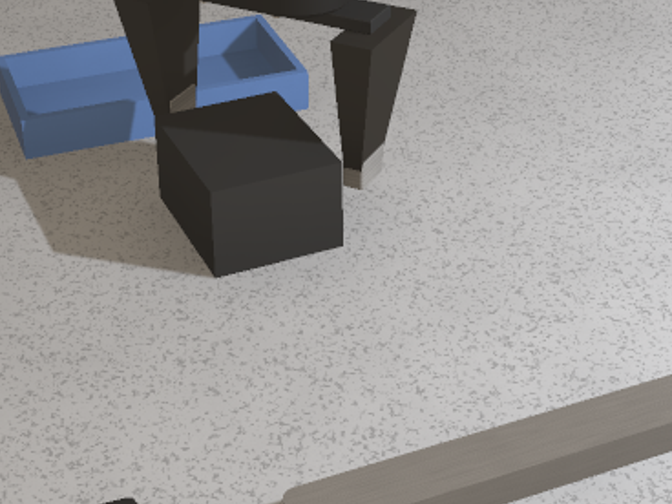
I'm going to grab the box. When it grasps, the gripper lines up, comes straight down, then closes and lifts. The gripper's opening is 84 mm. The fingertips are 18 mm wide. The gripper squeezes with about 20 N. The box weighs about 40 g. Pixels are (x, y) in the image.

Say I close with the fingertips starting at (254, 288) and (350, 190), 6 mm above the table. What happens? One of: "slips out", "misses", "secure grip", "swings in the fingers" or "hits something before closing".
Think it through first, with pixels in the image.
Way in: clear.
The fingers overlap it by 34 mm from their tips.
They meet a corner or a slope.
That's too steep for friction to hold.
Answer: slips out
